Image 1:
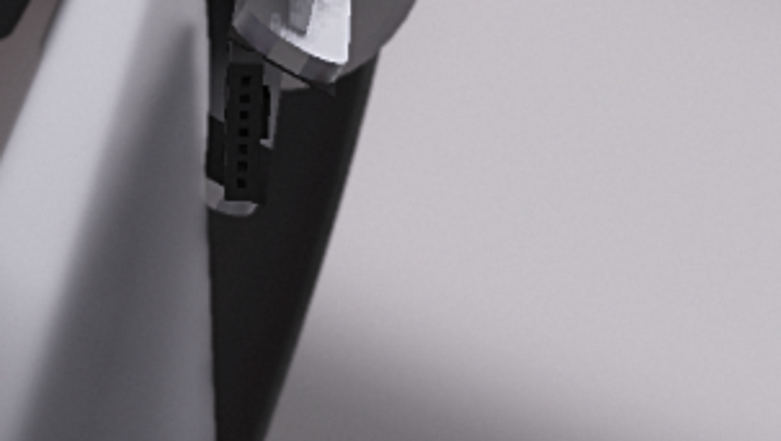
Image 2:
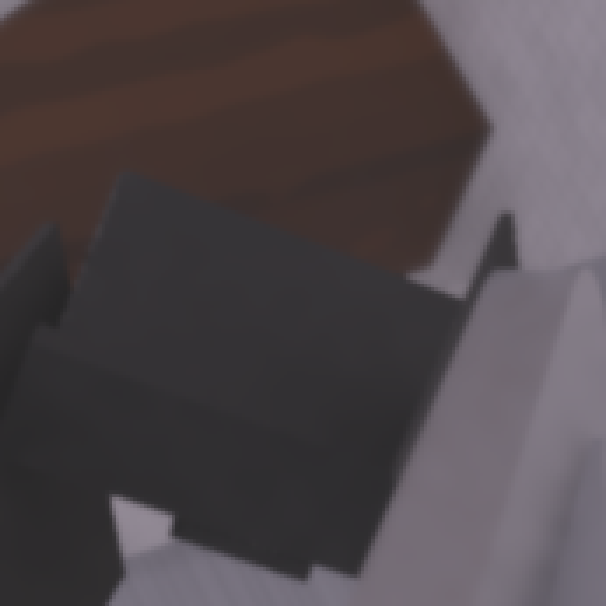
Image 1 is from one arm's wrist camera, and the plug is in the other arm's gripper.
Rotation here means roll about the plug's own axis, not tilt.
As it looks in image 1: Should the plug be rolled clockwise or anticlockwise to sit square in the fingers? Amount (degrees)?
28° clockwise
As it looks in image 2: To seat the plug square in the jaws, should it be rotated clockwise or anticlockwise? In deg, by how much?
28° anticlockwise
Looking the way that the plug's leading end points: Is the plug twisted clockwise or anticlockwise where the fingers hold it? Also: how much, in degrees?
28° clockwise
